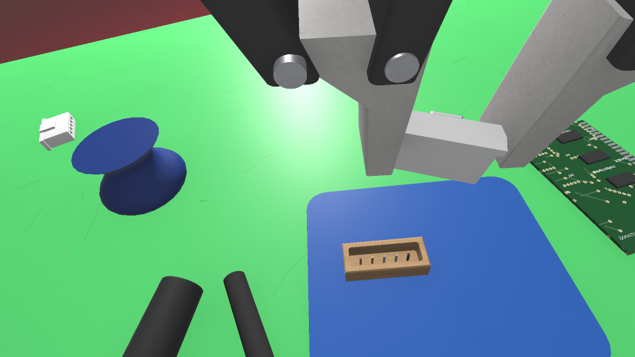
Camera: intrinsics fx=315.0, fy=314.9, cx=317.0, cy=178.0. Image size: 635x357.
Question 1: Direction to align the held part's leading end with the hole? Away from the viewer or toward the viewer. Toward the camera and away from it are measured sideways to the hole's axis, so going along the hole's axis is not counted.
toward
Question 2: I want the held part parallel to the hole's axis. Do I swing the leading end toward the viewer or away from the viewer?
toward
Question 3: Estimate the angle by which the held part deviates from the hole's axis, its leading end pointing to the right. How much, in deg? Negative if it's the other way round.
-7
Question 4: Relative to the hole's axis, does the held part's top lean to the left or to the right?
right
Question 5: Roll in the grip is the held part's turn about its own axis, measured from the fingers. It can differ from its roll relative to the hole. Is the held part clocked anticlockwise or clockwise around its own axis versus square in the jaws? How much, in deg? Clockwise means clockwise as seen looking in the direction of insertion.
clockwise, 18 deg
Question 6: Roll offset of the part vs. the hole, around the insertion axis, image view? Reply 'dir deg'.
cw 18
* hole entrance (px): (384, 253)
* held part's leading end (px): (428, 165)
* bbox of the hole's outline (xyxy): [348, 241, 423, 266]
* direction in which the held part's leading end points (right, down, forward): [0.03, 0.52, 0.85]
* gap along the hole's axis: 38.3 mm
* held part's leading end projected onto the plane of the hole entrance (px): (411, 240)
